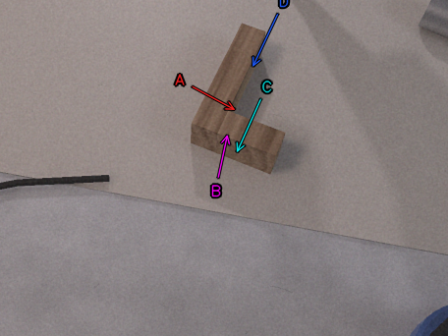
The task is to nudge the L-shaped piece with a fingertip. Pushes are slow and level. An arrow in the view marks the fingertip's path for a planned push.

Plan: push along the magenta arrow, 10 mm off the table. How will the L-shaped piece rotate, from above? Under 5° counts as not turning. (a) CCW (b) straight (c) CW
b

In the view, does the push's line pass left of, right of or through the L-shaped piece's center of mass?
Through it

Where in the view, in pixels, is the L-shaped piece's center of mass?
(234, 103)

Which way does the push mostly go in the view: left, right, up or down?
up

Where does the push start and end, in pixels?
From (218, 177) to (227, 135)
